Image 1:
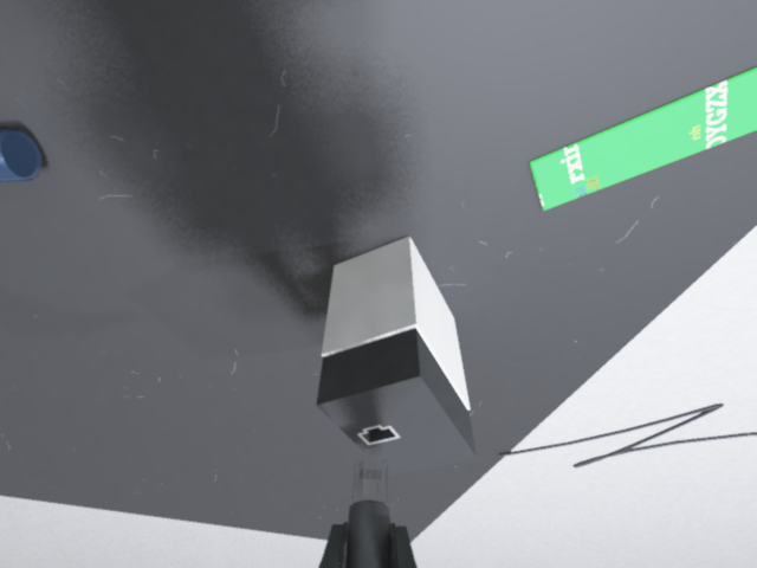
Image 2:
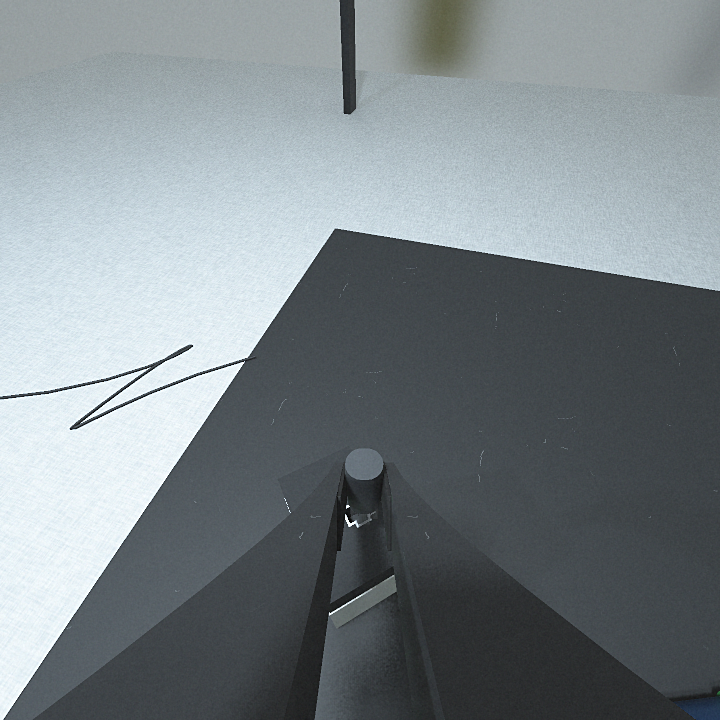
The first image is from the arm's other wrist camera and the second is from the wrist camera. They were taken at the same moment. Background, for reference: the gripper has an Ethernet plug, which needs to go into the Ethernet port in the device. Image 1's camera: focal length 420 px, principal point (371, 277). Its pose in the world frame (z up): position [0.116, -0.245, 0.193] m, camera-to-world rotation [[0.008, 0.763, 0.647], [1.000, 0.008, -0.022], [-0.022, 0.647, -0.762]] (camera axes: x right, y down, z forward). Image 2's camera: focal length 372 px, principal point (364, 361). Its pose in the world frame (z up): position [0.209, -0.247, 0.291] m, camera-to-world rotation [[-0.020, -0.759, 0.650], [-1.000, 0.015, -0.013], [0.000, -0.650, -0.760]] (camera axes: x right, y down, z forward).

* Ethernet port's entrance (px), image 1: (378, 435)
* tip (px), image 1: (370, 464)
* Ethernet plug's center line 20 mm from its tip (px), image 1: (369, 524)
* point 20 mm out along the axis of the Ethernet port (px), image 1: (378, 487)
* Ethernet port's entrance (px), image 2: (358, 510)
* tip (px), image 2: (364, 511)
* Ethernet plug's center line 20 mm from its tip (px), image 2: (364, 494)
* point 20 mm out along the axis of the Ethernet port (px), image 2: (357, 495)
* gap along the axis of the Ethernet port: 14.0 mm
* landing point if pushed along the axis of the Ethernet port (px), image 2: (364, 521)
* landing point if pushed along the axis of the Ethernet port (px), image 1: (371, 428)
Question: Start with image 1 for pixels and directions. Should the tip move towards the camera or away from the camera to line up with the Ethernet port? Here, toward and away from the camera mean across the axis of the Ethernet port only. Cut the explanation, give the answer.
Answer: away
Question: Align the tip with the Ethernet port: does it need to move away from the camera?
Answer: yes
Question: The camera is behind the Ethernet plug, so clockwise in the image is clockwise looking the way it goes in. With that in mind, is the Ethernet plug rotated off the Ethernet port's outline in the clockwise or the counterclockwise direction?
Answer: It's rotated off in the clockwise direction.
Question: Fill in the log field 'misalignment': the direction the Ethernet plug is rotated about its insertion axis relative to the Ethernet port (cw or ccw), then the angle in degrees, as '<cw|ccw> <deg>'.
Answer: cw 28
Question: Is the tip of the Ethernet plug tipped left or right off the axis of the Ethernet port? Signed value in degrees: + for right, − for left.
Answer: 0
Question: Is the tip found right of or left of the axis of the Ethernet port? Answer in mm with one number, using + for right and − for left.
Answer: -2.9
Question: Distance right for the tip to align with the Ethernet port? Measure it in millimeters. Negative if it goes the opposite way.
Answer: 2.9
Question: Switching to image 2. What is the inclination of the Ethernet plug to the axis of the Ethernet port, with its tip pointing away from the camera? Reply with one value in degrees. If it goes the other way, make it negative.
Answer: 0
